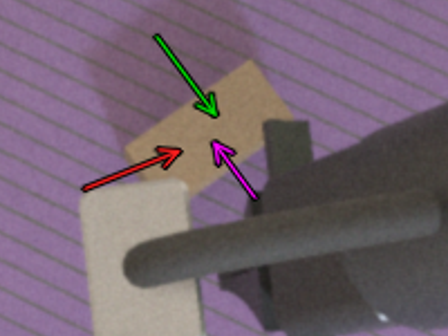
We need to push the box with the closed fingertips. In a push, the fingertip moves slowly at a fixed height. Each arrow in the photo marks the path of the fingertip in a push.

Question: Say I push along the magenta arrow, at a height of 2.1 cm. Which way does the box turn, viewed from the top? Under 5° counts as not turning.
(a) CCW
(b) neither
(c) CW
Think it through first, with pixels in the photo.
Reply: The push goes from (255, 197) to (214, 143).
In the photo, it goes mostly up.
The center of mass is at (207, 138). Projected to the push's height, it's at (208, 134).
The push's line passes through the center of mass.
Pushing up, through the center of mass, slides it with almost no turn.
Answer: b
